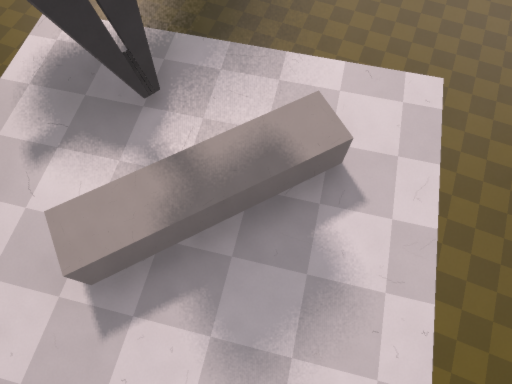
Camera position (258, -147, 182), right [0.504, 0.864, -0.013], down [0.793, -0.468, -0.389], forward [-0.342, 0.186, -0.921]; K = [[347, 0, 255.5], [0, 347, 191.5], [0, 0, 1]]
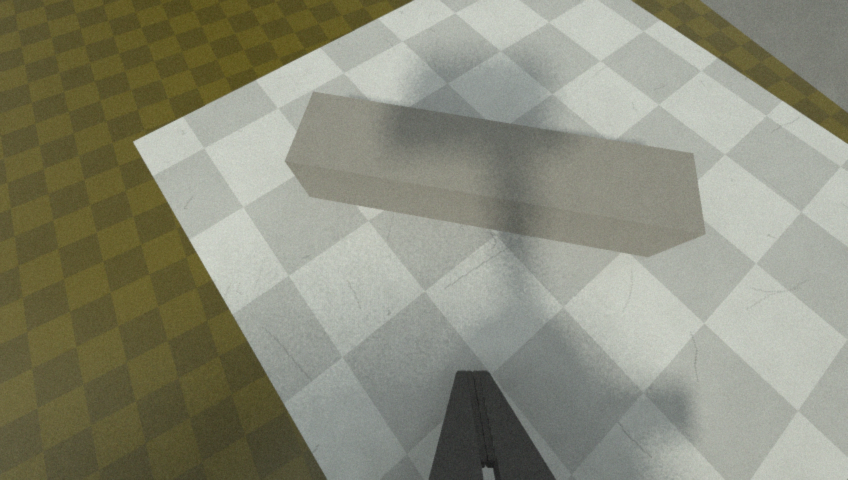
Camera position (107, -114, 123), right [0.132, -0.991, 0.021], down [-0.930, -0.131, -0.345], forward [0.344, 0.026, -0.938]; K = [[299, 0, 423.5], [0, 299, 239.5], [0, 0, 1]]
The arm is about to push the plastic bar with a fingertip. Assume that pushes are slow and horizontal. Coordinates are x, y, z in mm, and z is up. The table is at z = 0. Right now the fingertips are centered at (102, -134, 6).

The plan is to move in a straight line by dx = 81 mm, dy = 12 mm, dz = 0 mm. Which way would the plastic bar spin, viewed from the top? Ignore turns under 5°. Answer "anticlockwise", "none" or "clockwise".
clockwise

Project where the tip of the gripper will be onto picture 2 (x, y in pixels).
(458, 176)

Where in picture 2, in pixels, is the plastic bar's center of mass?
(485, 176)

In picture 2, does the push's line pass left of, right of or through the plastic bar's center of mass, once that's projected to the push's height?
Left of it

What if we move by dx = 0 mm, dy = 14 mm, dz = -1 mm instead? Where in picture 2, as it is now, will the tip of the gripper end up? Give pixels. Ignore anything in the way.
(432, 368)

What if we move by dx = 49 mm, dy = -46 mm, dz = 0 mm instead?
(592, 259)
